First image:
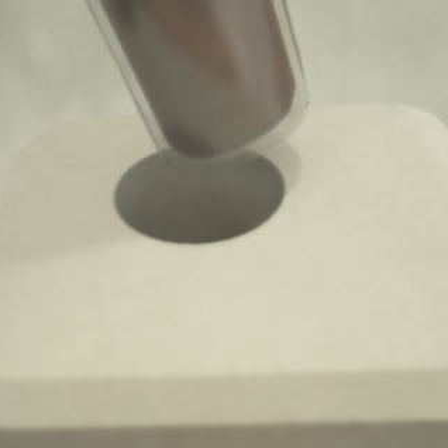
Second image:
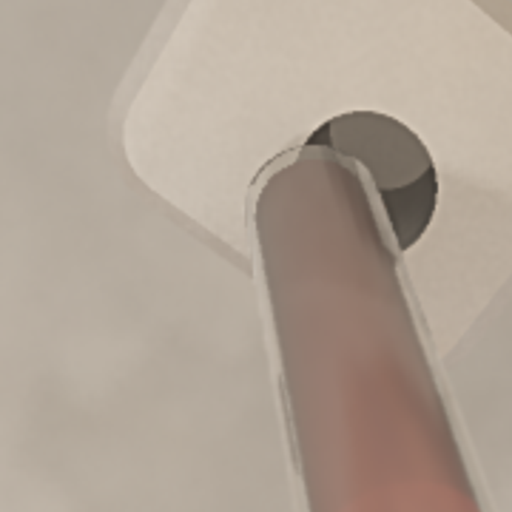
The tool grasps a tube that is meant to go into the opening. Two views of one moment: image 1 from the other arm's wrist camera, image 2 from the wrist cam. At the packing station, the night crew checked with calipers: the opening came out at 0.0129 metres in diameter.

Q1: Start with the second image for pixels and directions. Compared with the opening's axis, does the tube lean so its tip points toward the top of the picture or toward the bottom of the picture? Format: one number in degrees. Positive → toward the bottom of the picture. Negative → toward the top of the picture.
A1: -15
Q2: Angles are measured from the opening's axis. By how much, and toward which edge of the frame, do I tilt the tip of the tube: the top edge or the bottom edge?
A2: 15° toward the bottom edge
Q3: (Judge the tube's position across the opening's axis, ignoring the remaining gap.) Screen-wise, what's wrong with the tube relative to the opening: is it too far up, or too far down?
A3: It's too far down on the screen.
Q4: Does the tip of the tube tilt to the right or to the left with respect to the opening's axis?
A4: left
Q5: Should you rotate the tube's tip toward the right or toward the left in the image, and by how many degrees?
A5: Toward the right, 12°
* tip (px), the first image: (236, 131)
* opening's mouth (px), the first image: (199, 188)
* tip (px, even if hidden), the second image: (311, 207)
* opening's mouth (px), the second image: (365, 188)
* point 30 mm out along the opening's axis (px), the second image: (335, 273)
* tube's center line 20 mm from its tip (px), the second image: (344, 329)
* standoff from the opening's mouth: 2.4 mm
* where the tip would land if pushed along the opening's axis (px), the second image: (314, 202)
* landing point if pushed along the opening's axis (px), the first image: (237, 159)
